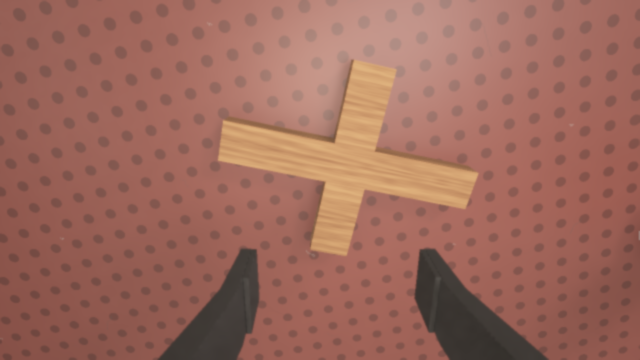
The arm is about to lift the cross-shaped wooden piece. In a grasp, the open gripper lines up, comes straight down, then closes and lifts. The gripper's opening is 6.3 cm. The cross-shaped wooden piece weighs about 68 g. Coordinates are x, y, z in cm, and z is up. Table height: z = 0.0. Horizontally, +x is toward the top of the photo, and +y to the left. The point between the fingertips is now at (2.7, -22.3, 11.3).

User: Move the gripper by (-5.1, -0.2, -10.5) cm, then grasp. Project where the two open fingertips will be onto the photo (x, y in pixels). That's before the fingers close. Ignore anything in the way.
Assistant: (285, 252) and (373, 252)

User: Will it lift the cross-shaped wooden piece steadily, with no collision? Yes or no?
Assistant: Yes

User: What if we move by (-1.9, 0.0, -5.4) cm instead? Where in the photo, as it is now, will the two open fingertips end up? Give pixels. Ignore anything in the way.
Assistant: (274, 248) and (387, 248)

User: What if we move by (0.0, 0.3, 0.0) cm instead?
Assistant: (251, 274) and (409, 273)
